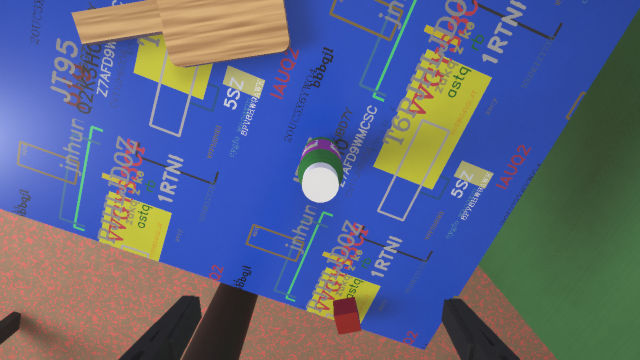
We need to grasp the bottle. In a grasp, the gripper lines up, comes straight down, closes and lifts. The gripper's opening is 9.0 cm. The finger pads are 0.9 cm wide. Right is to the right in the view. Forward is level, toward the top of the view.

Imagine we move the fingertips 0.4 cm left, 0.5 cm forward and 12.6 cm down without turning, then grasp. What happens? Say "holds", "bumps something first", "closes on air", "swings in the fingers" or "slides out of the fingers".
closes on air

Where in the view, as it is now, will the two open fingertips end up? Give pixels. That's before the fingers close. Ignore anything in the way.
(257, 185) and (377, 187)

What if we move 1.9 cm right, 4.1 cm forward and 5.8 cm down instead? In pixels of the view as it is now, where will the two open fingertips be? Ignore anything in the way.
(270, 162) and (447, 163)

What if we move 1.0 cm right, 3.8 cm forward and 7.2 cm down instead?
(259, 160) and (422, 162)

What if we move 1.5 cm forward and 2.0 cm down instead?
(214, 243) and (429, 245)

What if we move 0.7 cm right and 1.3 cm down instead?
(229, 284) and (447, 287)

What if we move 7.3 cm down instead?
(246, 222) and (398, 223)
